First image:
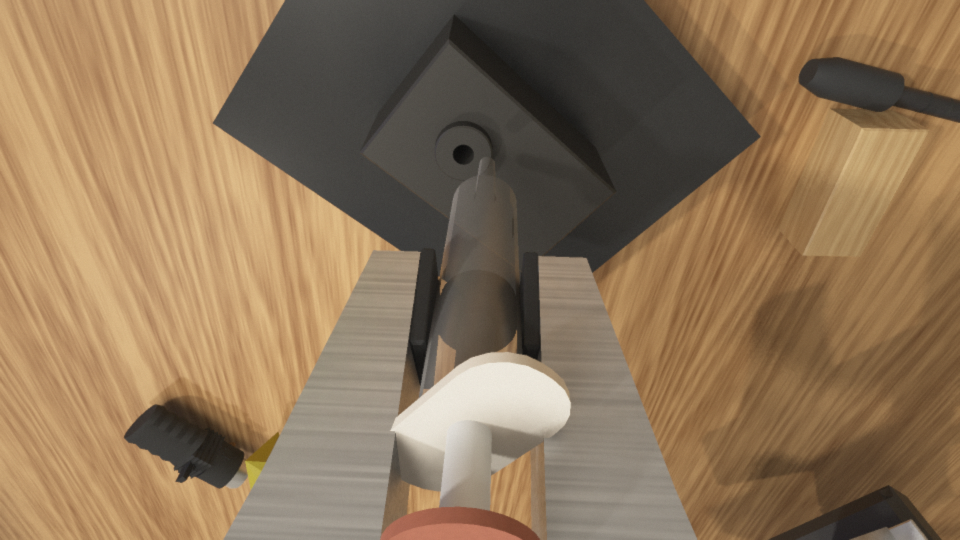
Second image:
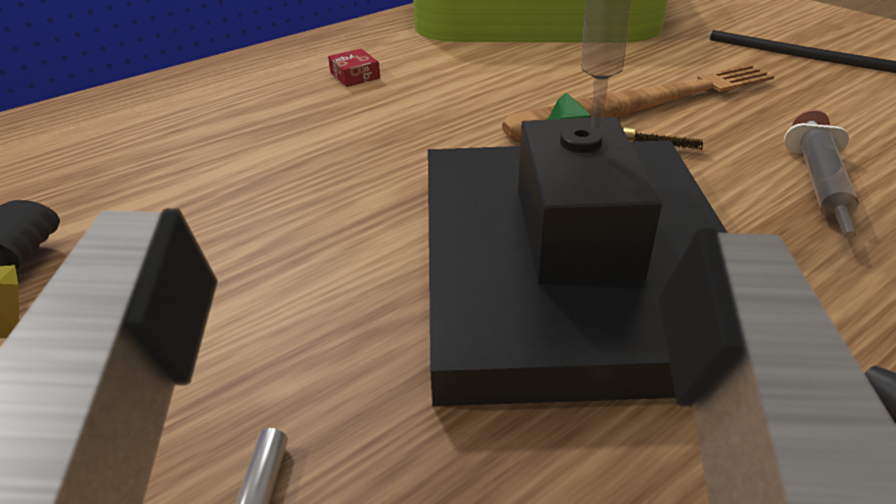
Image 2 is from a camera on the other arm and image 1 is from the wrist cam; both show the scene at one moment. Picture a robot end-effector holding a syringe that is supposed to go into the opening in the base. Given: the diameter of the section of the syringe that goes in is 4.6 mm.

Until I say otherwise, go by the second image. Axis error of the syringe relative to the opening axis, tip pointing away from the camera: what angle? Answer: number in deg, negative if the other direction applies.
-1
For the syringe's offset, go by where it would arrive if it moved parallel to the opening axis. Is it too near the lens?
Yes
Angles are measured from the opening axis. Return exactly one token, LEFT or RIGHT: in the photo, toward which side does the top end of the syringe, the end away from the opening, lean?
LEFT
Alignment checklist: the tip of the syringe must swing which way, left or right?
left
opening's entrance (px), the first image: [463, 154]
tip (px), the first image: [487, 164]
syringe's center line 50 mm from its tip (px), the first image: [478, 294]
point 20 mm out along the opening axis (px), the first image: [461, 192]
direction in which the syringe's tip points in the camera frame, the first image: [0.04, -0.58, 0.81]
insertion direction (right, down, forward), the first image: [0.00, -0.58, 0.81]
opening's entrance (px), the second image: [581, 133]
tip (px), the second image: [596, 125]
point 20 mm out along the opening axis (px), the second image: [588, 78]
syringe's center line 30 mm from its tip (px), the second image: [604, 37]
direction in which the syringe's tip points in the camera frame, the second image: [0.06, 0.81, 0.58]
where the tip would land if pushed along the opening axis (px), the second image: [595, 139]
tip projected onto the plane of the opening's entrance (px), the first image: [486, 155]
